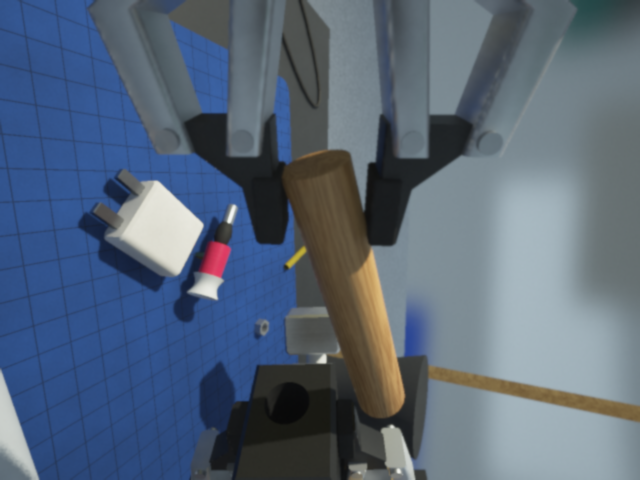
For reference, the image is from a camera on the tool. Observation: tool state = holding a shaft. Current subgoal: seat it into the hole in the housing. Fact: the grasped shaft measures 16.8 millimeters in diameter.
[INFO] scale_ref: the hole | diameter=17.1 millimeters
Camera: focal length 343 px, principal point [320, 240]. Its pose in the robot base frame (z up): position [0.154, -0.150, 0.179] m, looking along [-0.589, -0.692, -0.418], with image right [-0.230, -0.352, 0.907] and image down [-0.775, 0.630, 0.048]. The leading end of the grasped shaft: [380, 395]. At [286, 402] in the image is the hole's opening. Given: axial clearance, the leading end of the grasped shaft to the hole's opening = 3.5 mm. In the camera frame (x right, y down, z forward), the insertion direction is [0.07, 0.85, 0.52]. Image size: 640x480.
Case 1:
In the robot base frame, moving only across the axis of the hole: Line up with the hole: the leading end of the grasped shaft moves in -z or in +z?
-z
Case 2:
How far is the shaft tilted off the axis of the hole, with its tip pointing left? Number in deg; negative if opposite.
-11
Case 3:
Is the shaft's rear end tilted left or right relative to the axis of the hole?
left
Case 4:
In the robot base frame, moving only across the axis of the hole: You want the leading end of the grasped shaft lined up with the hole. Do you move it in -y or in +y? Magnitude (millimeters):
+y, 11 mm
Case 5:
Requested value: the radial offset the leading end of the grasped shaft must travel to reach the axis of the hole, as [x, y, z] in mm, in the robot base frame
[5.4, 11.4, -32.3]
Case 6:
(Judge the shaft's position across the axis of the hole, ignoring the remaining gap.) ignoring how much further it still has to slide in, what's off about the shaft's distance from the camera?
it's too close
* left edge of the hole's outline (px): [264, 404]
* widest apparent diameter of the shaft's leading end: 46 px
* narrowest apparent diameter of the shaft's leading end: 43 px
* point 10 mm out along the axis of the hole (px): [283, 385]
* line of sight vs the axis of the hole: 34°
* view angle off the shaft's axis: 33°
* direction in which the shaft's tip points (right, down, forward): [0.26, 0.82, 0.51]
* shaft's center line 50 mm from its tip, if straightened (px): [384, 288]
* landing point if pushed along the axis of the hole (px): [380, 401]
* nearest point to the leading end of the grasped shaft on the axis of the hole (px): [285, 396]
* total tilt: 11°
